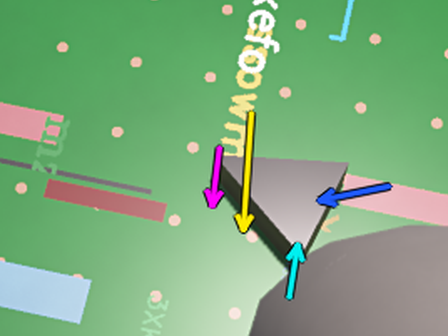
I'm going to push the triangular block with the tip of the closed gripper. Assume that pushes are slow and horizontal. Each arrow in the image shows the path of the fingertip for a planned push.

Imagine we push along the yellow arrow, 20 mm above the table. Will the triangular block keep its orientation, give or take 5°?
No
